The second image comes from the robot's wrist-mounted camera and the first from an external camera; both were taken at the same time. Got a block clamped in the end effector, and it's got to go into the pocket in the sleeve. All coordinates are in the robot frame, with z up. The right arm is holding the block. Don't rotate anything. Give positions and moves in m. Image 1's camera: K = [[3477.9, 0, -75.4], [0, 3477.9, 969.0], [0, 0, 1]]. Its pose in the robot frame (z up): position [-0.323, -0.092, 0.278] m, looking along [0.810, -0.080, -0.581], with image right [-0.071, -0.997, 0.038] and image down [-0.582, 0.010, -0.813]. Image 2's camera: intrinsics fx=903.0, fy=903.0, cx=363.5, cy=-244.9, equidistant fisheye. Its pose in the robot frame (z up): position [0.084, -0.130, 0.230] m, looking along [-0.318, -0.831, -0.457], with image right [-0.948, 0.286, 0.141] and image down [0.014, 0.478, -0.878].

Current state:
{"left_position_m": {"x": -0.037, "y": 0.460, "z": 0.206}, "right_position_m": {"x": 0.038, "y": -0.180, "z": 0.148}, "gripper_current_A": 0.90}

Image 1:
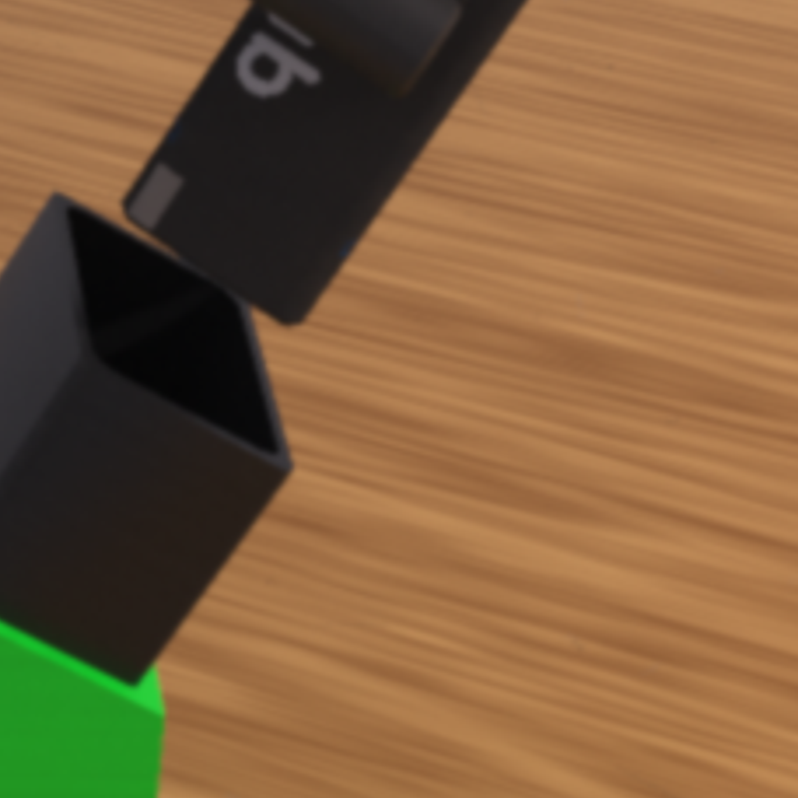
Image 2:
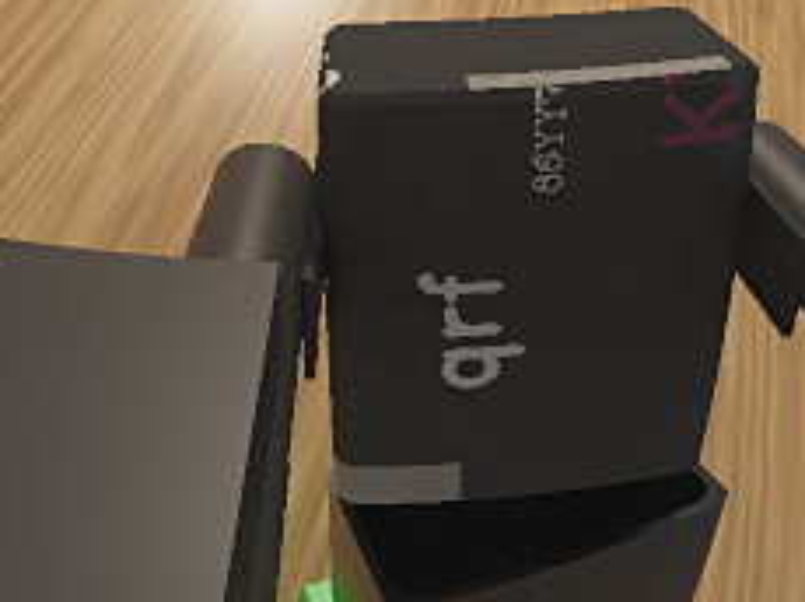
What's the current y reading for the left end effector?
0.460 m
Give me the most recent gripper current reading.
0.90 A
